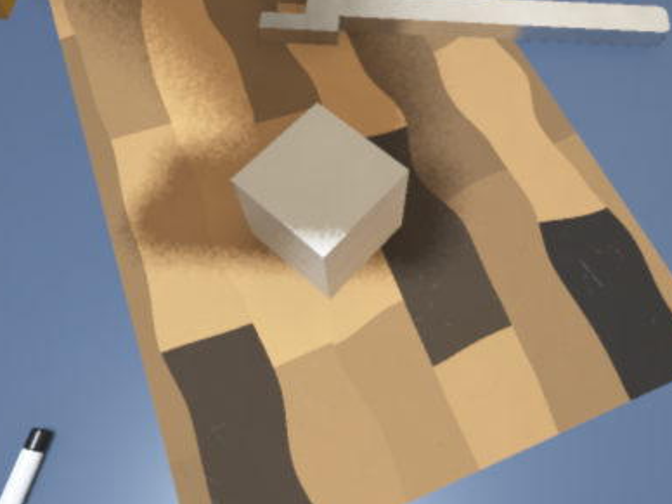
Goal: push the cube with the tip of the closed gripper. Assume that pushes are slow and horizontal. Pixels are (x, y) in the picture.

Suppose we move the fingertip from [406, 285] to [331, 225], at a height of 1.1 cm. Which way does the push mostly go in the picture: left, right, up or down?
left

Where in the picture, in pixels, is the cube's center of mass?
[323, 204]

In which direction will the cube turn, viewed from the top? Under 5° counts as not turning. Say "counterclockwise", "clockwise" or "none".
none
